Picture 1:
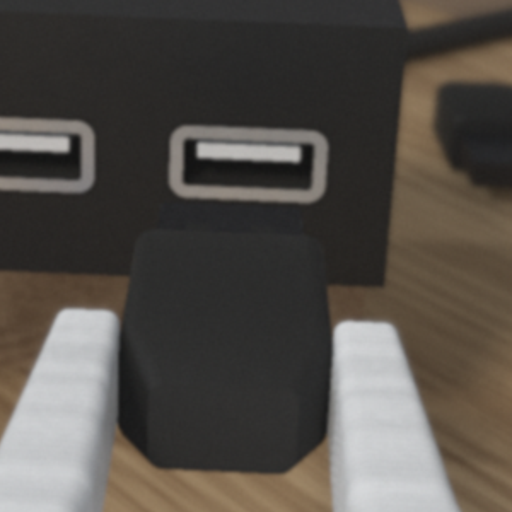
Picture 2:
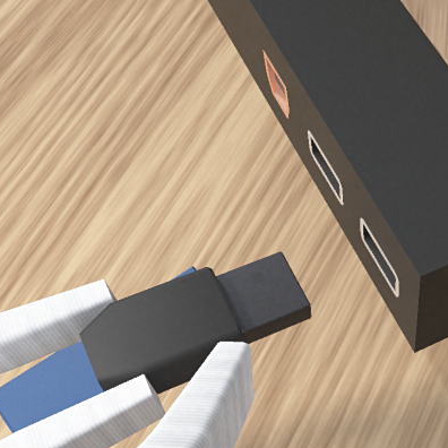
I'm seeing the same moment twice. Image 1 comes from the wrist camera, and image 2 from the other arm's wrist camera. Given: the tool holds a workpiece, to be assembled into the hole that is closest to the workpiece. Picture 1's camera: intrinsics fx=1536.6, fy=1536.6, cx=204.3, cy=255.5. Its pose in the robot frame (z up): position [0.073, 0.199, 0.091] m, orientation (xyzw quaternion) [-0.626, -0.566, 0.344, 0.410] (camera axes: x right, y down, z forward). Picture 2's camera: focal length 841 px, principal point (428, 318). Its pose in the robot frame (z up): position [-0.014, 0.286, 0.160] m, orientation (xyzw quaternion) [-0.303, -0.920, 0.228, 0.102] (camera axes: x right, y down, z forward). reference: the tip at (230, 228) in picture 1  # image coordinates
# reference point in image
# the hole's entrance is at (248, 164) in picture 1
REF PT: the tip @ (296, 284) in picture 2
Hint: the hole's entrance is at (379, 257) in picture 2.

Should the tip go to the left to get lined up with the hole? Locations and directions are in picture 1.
no
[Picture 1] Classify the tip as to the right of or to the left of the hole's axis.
left
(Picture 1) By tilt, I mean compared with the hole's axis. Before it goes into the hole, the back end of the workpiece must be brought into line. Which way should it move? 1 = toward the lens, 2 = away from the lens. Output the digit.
2
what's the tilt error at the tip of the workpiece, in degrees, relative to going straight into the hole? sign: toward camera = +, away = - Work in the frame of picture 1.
-2°
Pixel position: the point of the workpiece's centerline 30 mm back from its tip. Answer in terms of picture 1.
(223, 395)
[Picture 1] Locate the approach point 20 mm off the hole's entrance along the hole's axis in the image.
(246, 254)
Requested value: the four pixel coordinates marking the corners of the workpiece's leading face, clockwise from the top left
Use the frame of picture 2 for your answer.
(281, 250), (311, 304), (312, 318), (283, 264)
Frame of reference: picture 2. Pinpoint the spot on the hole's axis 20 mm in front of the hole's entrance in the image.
(272, 302)
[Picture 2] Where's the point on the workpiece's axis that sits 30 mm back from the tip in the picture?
(122, 353)
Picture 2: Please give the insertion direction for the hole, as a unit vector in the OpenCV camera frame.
[0.88, -0.40, 0.27]
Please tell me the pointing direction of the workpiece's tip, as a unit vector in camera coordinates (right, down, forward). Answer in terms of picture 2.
[0.88, -0.38, 0.30]
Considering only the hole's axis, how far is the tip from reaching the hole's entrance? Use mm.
14.9 mm
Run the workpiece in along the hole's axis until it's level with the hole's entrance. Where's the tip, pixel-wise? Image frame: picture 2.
(375, 251)
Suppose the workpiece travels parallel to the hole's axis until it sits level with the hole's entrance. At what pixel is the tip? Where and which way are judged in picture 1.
(232, 163)
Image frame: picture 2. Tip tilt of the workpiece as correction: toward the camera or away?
As correction, the tip should be tilted 2° toward the camera.
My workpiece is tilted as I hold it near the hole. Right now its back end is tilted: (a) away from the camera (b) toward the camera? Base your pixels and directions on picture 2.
b
